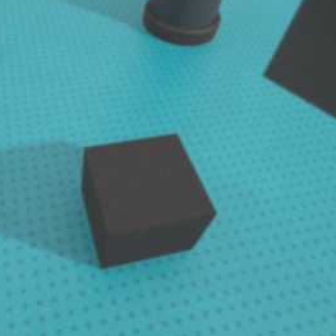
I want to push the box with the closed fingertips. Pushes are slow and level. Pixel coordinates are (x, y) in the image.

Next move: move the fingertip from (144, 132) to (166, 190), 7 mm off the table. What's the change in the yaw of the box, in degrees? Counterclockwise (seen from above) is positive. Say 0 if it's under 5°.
-32
